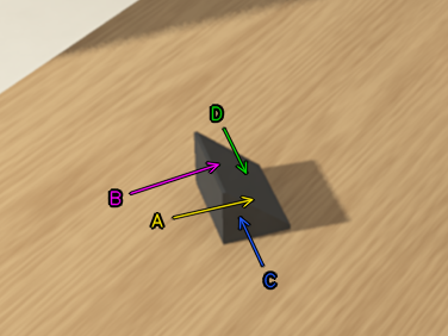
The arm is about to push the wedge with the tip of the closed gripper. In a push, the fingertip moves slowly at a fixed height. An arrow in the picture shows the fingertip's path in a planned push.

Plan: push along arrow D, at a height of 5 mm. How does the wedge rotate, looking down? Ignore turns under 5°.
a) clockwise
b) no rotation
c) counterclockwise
a
